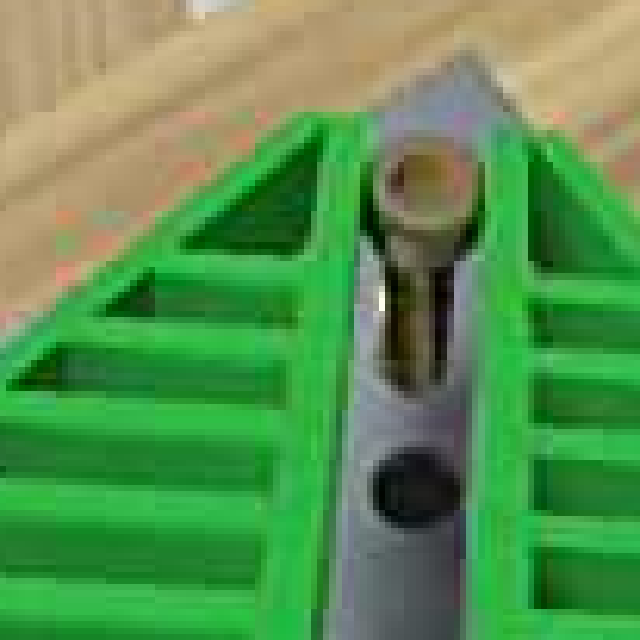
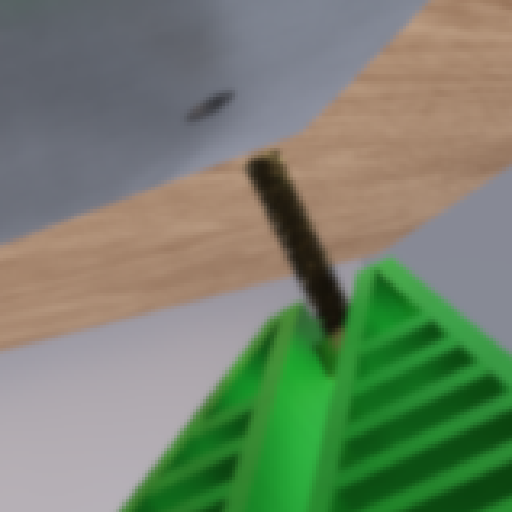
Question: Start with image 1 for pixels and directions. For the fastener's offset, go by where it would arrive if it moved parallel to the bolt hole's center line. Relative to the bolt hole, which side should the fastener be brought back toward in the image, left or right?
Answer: Left
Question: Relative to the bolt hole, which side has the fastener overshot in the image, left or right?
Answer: Right
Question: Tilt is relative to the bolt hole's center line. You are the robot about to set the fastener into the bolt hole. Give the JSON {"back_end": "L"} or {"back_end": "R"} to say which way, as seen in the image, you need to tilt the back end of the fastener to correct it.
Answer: {"back_end": "L"}
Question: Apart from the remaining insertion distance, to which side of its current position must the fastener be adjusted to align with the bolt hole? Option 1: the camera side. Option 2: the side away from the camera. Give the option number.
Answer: 1
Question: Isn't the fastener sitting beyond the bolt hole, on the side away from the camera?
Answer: Yes
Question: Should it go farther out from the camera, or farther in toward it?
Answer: Farther in toward the camera, 5.2 mm.
